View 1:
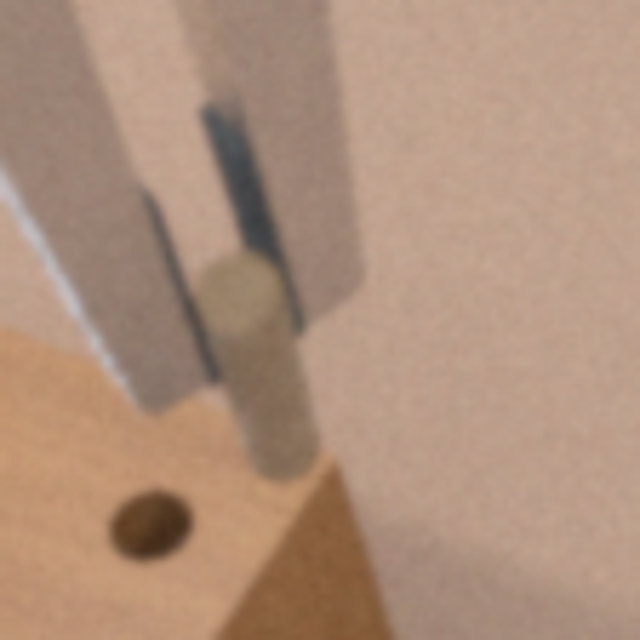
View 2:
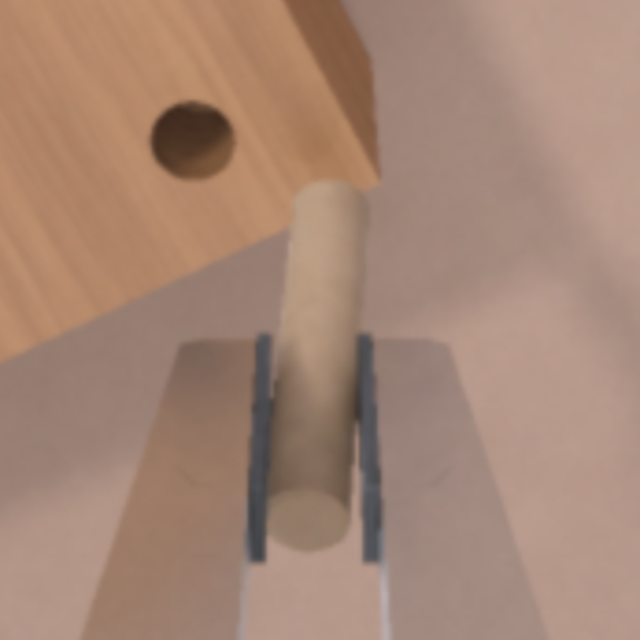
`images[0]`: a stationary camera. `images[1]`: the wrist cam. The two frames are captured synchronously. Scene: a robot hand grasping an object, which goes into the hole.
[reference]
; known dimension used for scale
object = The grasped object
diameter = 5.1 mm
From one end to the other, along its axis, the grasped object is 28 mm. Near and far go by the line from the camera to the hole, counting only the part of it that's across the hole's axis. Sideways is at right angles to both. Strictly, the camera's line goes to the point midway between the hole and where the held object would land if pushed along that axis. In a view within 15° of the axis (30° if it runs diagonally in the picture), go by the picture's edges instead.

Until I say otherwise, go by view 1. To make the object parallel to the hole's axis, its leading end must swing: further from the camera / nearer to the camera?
Nearer
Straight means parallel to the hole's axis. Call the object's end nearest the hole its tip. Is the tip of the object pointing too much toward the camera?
No
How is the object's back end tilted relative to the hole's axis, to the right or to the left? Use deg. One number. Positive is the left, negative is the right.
-1
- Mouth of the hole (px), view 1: (151, 525)
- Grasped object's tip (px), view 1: (283, 447)
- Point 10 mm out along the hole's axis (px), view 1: (115, 441)
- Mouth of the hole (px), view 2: (193, 141)
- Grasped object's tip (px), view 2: (331, 206)
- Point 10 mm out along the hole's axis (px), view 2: (184, 199)
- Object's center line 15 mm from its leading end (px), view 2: (318, 364)
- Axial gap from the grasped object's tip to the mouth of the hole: 4.0 mm
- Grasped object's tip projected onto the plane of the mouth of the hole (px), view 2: (331, 183)
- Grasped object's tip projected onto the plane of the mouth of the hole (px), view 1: (294, 481)
